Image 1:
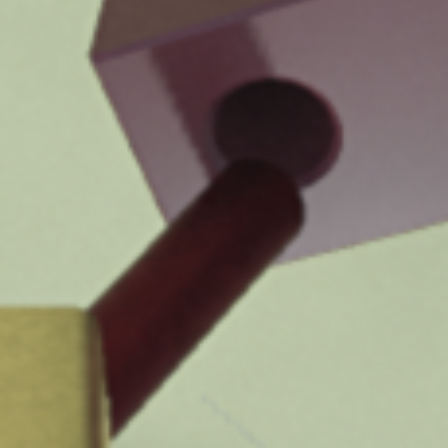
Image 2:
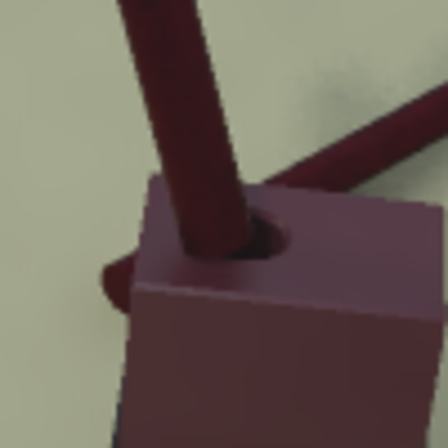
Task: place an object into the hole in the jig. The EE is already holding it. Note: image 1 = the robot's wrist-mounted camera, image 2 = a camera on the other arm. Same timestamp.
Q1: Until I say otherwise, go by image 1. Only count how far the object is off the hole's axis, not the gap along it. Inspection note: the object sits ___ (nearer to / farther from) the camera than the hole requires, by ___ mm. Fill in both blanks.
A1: Farther from, 5.2 mm
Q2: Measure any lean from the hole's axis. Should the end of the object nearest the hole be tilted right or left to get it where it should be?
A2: left
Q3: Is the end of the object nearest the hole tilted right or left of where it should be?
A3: right
